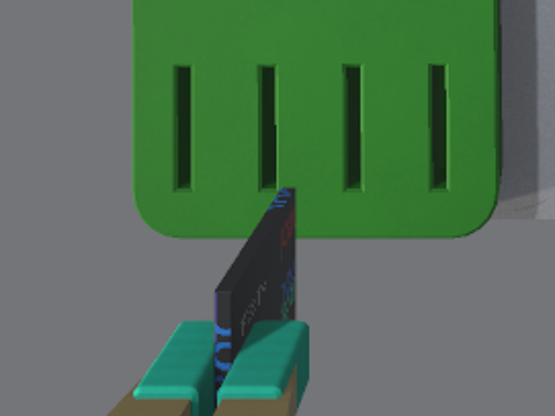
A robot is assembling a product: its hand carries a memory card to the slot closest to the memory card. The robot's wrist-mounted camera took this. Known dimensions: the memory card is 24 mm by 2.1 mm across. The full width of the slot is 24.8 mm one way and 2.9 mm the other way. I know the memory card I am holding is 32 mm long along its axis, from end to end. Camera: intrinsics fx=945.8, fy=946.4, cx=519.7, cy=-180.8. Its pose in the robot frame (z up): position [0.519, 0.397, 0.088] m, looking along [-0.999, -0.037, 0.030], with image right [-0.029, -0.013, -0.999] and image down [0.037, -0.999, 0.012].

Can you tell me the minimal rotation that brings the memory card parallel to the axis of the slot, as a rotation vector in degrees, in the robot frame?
[0, -2, 1]
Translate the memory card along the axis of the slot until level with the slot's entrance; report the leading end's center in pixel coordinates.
[354, 157]
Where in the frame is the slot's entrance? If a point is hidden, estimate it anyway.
[353, 128]
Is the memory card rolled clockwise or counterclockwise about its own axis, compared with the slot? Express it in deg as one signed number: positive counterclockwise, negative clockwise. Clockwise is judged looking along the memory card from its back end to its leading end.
-1
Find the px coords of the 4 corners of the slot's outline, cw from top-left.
[345, 67], [359, 67], [360, 189], [346, 189]
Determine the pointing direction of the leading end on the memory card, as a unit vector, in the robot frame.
[-1.00, -0.04, 0.03]
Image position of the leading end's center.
[289, 265]
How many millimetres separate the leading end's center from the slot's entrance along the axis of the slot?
48.6 mm
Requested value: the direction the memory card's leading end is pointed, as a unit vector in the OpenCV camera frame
[0.00, 0.00, 1.00]
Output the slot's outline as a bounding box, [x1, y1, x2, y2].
[345, 67, 360, 189]
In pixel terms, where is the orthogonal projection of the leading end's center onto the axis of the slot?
[287, 226]
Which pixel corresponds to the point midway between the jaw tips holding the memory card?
[244, 351]
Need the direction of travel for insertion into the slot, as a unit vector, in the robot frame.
[-1.00, -0.06, 0.00]
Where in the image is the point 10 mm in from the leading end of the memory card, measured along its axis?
[271, 299]
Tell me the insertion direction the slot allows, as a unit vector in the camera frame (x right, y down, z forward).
[0.03, 0.02, 1.00]
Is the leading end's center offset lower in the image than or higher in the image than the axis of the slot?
Lower
